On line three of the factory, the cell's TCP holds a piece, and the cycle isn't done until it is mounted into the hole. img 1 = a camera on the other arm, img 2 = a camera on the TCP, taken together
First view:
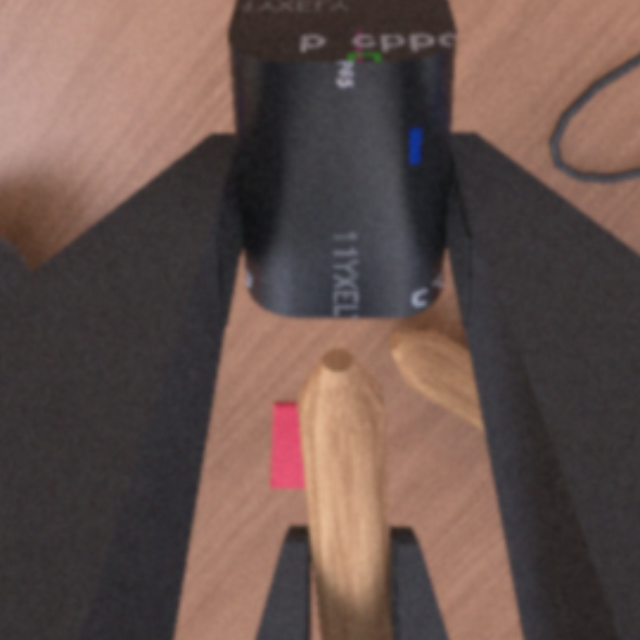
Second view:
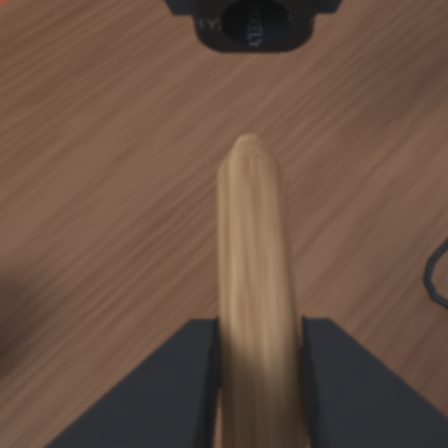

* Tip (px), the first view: (337, 360)
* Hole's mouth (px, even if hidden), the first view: (346, 248)
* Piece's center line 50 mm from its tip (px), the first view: (351, 557)
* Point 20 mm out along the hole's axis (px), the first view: (347, 349)
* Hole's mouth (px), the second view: (255, 22)
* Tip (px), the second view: (249, 140)
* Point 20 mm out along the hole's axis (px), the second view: (256, 96)
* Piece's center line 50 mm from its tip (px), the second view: (261, 376)
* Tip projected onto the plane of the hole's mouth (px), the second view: (249, 37)
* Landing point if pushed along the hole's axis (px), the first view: (335, 226)
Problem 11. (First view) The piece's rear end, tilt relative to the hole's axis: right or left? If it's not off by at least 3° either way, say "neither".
neither
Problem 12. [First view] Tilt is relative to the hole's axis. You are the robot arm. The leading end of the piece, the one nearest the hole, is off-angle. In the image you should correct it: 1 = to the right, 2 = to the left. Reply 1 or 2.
1
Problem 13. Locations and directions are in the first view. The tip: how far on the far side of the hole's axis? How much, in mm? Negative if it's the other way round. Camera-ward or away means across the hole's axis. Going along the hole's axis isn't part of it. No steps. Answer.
5.1
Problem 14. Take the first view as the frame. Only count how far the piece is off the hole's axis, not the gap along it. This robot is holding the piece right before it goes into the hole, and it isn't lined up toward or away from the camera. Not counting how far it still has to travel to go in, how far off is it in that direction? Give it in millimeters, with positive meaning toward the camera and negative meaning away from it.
-5.1 mm
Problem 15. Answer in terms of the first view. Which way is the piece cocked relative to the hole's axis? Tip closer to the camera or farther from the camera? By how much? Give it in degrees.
Farther, 1°
